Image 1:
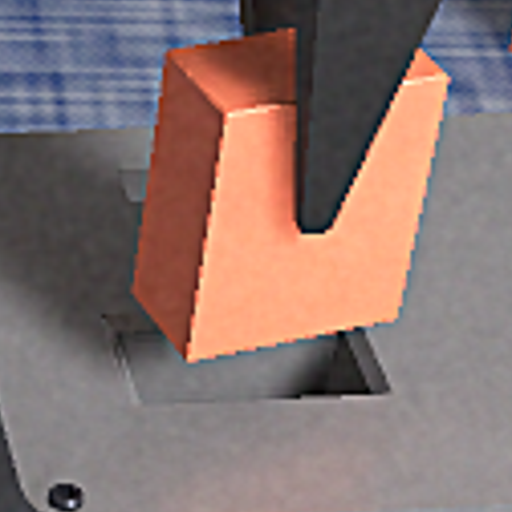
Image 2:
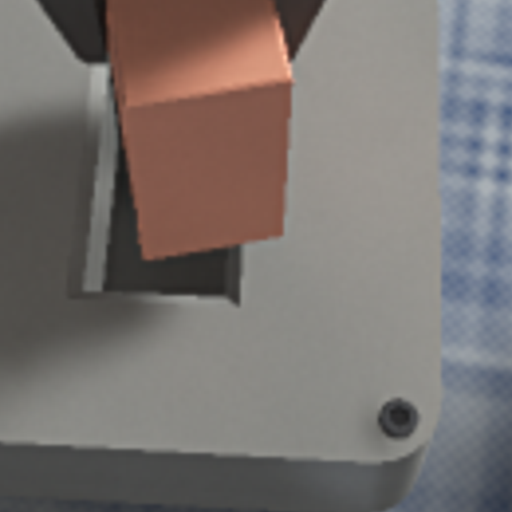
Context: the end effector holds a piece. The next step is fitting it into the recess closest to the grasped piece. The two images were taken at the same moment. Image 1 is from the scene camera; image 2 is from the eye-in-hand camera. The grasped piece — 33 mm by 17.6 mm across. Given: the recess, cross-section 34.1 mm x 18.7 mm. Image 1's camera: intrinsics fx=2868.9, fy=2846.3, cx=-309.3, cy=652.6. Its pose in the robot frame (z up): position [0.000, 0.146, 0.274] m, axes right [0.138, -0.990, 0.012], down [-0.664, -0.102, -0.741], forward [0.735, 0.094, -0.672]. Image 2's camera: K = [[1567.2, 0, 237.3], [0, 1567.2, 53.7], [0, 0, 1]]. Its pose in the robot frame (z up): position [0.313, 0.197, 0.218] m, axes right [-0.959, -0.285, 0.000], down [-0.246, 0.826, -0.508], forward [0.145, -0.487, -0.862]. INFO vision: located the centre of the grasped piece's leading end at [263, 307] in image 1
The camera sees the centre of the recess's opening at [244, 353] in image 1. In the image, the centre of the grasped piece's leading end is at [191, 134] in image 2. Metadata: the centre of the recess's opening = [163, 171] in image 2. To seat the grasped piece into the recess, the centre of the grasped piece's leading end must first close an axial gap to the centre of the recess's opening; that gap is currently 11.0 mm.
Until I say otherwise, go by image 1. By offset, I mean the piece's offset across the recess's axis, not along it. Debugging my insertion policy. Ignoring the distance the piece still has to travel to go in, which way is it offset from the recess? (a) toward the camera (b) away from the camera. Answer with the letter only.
a
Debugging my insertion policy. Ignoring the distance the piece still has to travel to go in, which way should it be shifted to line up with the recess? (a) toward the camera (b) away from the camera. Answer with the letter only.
b
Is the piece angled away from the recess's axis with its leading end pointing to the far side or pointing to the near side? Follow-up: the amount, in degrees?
0°
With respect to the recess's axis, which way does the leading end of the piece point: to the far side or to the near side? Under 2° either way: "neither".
neither
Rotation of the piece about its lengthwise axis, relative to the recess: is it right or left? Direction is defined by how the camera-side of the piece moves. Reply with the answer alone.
right
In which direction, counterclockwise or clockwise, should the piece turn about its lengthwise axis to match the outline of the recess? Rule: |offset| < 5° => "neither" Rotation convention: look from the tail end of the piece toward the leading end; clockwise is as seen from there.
clockwise
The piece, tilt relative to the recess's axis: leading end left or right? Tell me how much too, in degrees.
0°
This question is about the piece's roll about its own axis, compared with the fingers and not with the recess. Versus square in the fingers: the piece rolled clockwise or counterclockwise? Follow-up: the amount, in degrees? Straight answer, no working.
counterclockwise, 10°
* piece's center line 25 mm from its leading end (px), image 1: [289, 158]
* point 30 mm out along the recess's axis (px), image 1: [275, 179]
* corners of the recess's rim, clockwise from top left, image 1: [117, 321], [342, 311], [375, 386], [143, 397]
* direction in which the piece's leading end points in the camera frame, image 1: [-0.01, 0.74, 0.67]
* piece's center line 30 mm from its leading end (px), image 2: [184, 11]
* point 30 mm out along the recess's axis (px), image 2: [153, 59]
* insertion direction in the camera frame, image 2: [0.00, 0.51, 0.86]
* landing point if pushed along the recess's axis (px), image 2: [193, 171]
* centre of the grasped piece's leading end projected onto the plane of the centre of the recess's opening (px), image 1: [252, 369]
